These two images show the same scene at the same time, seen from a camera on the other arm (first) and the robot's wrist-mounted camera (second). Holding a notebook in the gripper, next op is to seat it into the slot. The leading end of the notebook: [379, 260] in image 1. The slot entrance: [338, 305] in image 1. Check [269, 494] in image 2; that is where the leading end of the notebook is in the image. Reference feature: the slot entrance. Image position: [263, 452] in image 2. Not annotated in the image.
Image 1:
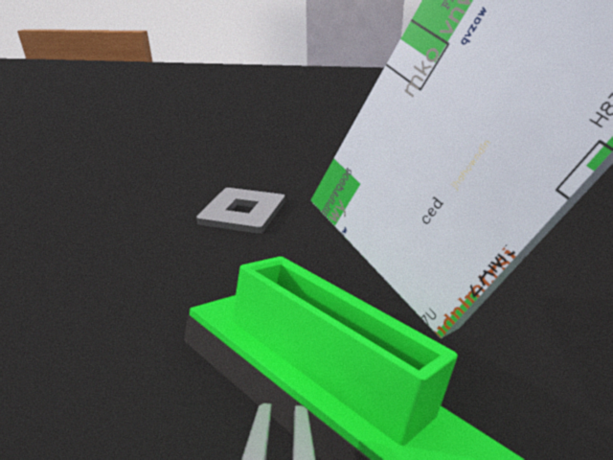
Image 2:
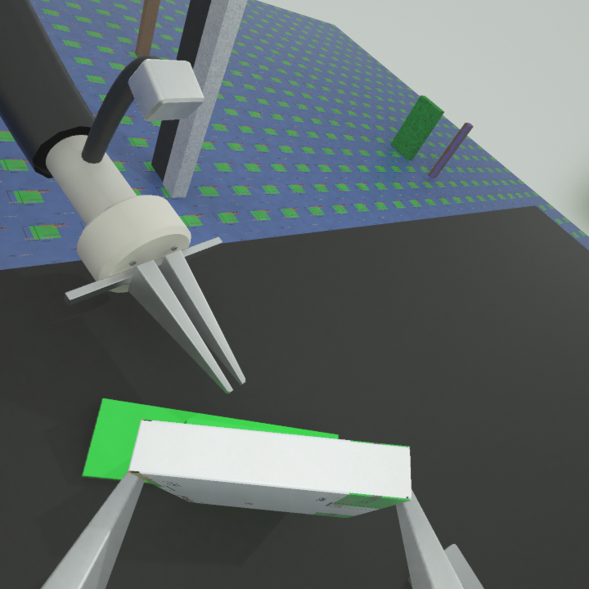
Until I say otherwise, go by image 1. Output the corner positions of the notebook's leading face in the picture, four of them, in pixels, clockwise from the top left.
[311, 201], [331, 199], [457, 328], [440, 338]

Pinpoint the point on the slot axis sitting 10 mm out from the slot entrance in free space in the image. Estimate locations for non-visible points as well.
[343, 284]

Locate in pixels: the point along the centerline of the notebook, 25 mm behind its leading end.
[409, 218]

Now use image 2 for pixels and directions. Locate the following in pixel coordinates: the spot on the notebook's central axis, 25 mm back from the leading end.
[270, 490]

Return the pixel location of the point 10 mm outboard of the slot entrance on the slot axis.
[269, 450]

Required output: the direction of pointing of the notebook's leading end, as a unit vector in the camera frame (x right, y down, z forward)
[-0.05, 0.48, 0.88]

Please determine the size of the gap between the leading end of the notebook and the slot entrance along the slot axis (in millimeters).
16.7

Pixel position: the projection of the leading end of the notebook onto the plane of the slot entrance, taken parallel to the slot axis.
[259, 496]

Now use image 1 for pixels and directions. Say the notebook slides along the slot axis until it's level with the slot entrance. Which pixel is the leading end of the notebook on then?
[370, 293]

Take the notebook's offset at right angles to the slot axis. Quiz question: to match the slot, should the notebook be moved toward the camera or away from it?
Toward it

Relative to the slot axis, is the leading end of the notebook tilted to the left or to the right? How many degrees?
18° left

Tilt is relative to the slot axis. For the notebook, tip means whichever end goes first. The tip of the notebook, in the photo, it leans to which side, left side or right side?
left

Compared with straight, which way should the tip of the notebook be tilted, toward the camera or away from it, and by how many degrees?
Toward the camera, 11°

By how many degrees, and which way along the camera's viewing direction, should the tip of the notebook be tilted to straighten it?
11° toward the camera

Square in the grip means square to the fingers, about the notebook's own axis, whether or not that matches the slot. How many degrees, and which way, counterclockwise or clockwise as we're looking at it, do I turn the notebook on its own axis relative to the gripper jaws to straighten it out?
2 degrees counterclockwise

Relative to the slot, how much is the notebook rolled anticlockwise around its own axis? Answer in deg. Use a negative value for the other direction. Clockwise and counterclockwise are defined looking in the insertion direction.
-2

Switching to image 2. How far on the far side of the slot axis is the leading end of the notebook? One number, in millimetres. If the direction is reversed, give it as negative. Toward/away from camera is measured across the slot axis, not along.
-8.3

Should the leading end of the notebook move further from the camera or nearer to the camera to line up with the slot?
Further
